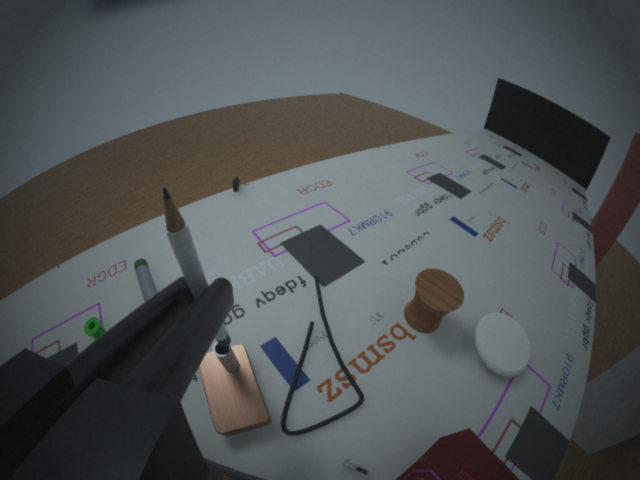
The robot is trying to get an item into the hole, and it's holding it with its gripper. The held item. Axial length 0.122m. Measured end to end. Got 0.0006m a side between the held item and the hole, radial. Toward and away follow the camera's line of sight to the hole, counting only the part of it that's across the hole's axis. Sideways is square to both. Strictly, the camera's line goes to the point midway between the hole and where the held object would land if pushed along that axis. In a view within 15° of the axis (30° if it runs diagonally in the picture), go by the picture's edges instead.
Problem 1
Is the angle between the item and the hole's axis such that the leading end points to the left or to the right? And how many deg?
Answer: 0°
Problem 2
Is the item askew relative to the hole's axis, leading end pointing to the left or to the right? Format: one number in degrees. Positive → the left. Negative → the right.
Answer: 0
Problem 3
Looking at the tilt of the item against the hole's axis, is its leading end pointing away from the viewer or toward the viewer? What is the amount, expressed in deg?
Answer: 3° away
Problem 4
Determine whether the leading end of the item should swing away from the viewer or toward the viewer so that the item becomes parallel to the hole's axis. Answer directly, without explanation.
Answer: Toward
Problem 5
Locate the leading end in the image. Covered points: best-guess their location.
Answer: (224, 341)
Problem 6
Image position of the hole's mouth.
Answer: (221, 348)
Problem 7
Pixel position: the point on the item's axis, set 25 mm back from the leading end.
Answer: (216, 324)
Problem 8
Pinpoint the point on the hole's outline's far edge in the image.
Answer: (218, 342)
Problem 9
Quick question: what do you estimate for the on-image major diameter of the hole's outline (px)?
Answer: 15
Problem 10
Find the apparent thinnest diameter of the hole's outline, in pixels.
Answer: 13
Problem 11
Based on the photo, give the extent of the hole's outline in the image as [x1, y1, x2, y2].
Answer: [214, 341, 228, 354]
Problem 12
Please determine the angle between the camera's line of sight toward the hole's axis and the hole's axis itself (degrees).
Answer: 28
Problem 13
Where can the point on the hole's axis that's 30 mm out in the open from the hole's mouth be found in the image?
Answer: (210, 327)
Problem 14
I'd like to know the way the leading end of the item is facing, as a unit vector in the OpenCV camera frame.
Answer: [-0.10, 0.70, 0.71]
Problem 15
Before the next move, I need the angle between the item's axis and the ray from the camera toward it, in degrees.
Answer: 27
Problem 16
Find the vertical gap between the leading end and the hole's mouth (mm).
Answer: 6
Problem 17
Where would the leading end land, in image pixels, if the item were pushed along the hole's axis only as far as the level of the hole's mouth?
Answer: (226, 345)
